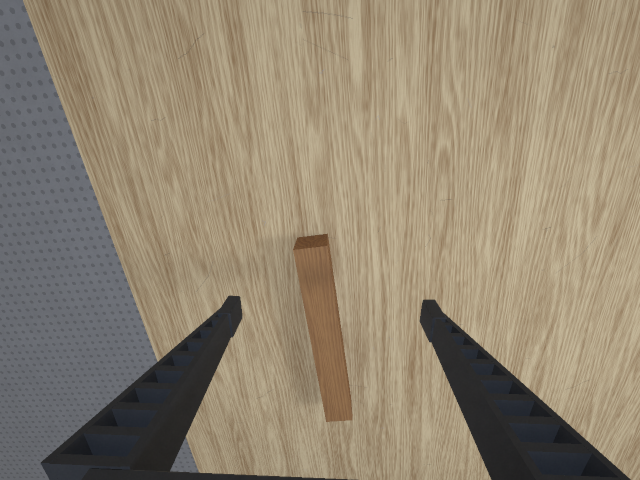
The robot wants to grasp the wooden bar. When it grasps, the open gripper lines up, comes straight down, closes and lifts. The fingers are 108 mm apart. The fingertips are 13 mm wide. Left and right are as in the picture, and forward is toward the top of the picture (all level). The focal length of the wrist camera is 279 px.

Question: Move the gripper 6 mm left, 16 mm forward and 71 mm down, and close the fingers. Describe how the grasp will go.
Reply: It's held firmly, and lifts cleanly.
